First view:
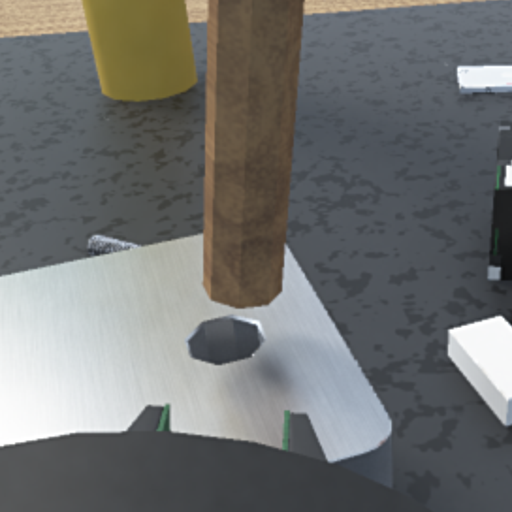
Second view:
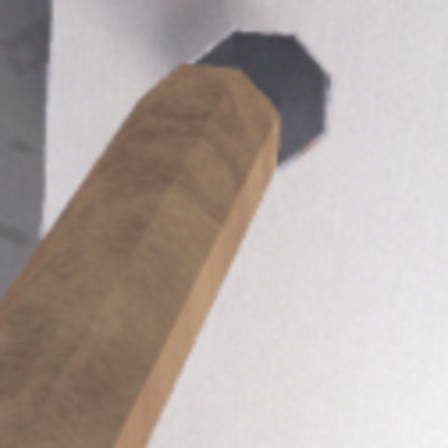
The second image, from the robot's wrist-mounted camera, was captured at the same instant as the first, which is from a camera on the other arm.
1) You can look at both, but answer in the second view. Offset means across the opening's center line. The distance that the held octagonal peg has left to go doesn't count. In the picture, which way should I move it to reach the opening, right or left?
right

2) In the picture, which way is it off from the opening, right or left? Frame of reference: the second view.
left

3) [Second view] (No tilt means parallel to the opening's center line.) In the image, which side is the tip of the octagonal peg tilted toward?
Right

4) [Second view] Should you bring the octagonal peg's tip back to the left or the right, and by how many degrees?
The left, 10°
